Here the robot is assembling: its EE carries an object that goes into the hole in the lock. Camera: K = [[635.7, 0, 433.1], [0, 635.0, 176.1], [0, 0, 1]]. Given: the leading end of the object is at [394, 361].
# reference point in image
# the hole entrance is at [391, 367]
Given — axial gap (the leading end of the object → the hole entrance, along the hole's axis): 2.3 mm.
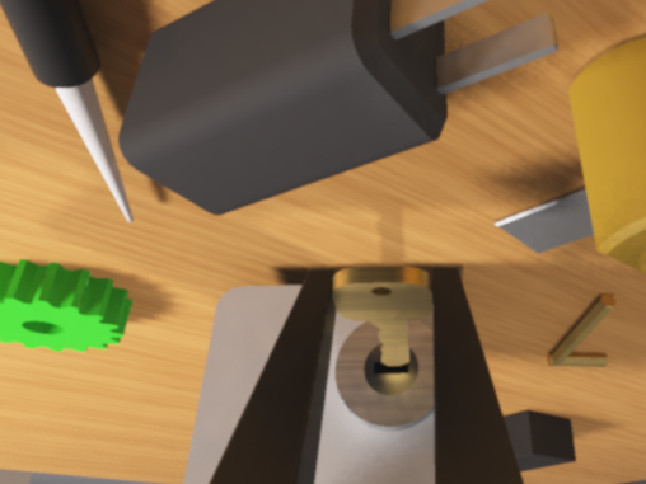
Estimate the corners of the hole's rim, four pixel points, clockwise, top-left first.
[374, 362], [408, 361], [408, 373], [373, 374]
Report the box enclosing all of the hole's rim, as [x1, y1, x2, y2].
[373, 361, 408, 374]
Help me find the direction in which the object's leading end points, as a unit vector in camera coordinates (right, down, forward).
[0.00, 0.56, 0.83]
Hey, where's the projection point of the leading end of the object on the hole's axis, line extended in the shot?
[390, 365]
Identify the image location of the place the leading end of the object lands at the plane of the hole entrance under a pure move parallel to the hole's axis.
[394, 364]
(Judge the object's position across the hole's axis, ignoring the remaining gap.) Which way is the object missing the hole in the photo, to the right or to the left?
It's missing it to the right.
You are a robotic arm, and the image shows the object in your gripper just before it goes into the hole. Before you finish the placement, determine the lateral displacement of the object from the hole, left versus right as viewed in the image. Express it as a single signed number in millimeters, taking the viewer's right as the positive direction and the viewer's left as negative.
+1.0 mm
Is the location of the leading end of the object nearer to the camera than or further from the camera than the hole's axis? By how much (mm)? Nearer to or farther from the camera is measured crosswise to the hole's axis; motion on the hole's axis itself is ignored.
further, 0.8 mm
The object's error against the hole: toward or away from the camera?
Away
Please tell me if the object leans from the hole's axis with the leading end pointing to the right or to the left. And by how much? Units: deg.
left, 1°
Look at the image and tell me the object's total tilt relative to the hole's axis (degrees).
1°
